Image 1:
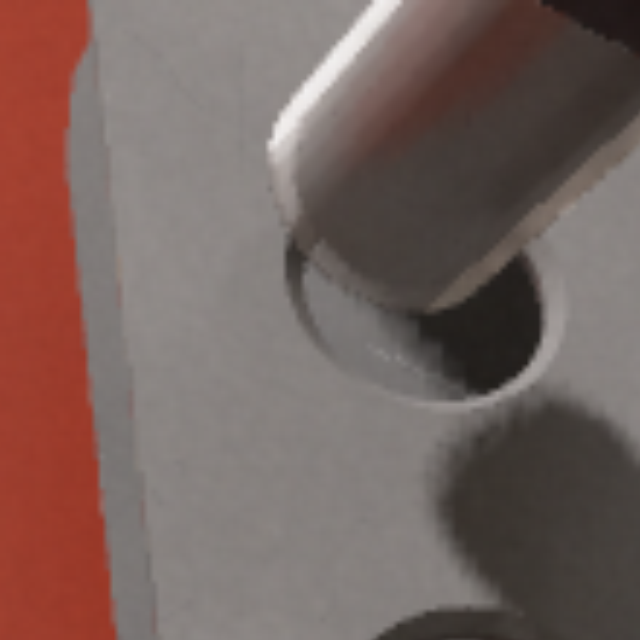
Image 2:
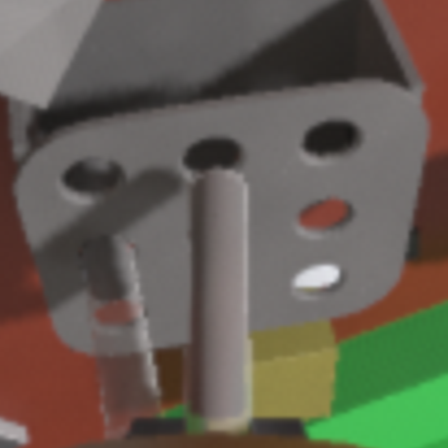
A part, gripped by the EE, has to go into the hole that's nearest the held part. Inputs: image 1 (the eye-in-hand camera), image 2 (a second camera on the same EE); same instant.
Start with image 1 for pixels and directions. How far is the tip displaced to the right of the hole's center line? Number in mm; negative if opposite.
-3
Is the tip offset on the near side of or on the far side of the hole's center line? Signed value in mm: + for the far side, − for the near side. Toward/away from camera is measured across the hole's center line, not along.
-1
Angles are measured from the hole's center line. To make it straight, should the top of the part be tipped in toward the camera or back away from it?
It should be tipped 7.8 degrees back away from the camera.
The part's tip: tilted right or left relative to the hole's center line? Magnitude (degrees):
14.9° left
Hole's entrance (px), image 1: (428, 284)
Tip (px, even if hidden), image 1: (383, 199)
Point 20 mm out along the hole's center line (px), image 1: (467, 68)
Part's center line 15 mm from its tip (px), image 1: (487, 92)
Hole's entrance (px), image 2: (212, 160)
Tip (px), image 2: (217, 181)
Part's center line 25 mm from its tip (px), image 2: (217, 292)
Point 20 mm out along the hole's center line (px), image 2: (230, 231)
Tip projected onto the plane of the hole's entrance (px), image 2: (209, 151)
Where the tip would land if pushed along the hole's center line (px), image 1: (370, 289)
